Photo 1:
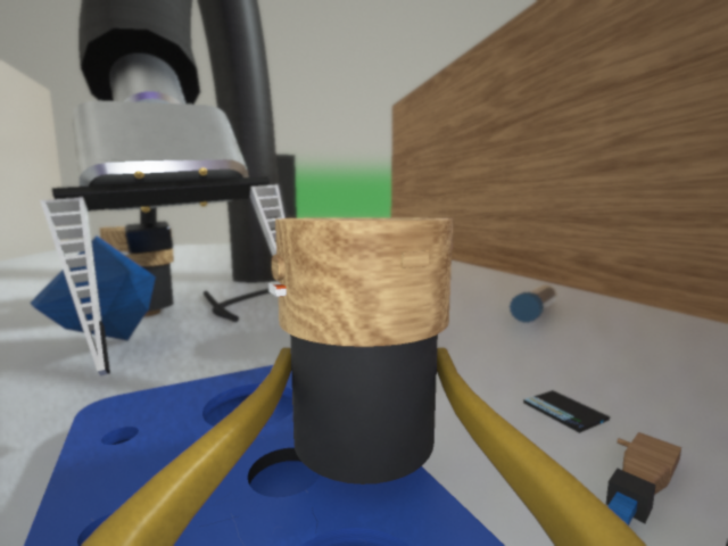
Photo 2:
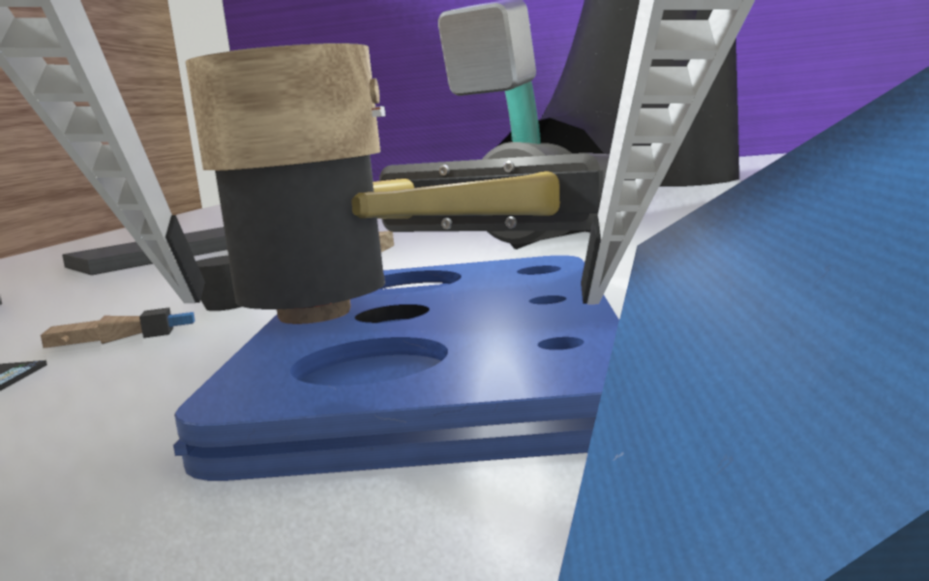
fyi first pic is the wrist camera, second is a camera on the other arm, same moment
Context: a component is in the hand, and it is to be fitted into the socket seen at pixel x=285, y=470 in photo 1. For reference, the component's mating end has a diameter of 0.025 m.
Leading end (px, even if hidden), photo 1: [364, 455]
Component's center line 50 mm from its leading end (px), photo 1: [363, 324]
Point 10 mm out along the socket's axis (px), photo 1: [284, 443]
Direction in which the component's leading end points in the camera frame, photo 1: [0.00, 0.99, 0.16]
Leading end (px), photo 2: [314, 314]
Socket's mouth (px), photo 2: [392, 313]
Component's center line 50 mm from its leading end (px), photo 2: [294, 168]
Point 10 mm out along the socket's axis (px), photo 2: [388, 283]
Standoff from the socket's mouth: 0 mm
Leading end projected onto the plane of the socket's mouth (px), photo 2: [314, 315]
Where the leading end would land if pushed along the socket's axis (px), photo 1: [364, 456]
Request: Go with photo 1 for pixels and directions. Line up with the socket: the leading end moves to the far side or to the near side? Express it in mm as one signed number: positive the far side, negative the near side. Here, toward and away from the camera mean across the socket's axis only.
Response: -4
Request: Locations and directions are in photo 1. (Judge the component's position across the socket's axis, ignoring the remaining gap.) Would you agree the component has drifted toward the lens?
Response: No
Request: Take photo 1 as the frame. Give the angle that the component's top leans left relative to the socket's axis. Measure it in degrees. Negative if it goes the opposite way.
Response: 0
